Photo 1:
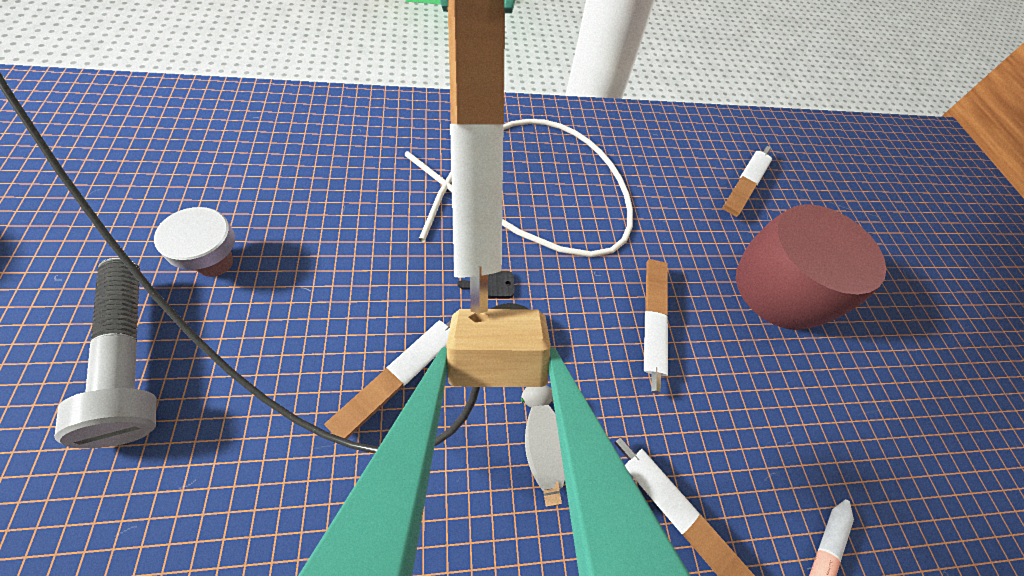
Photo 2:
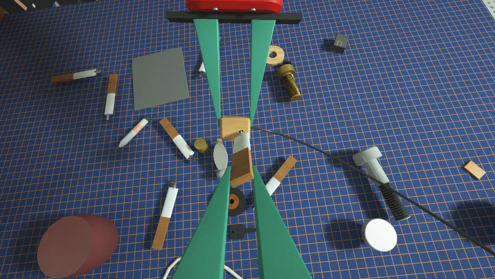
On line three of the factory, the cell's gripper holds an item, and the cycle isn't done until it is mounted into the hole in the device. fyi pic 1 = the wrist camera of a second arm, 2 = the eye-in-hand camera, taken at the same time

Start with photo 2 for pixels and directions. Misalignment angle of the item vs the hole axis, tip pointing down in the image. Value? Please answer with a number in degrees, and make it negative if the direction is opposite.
-4.5
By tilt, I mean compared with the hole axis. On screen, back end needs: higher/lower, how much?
Higher, 4.5°
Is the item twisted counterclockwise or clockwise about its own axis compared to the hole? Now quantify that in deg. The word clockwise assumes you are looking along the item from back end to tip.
Unclear from this view: somewhere between 13.0° counterclockwise and 41.0° counterclockwise. A closer look or another angle would help.
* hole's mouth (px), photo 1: [479, 317]
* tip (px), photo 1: [478, 310]
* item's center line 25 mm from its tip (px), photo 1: [478, 234]
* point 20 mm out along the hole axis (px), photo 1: [478, 260]
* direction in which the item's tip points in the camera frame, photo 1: [-0.02, 0.93, 0.36]
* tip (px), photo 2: [241, 133]
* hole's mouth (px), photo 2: [241, 133]
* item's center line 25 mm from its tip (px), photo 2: [241, 140]
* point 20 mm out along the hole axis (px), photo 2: [241, 137]
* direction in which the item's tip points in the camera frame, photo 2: [-0.03, -0.30, 0.95]
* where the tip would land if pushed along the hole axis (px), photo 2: [241, 133]
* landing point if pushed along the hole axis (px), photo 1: [479, 317]
